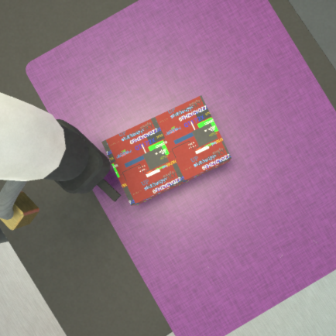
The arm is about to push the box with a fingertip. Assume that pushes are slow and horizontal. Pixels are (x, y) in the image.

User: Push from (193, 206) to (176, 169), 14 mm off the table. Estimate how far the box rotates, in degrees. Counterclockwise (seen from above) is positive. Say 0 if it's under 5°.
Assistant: 0
